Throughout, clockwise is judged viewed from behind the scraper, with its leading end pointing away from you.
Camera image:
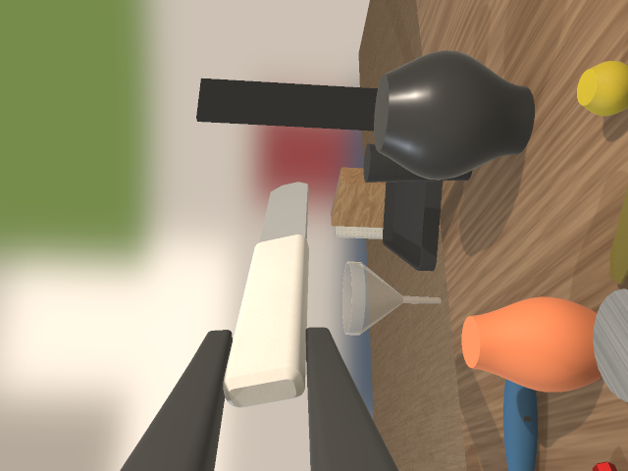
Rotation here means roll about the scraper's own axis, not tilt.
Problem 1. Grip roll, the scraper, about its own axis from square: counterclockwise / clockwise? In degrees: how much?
Counterclockwise, 13 deg
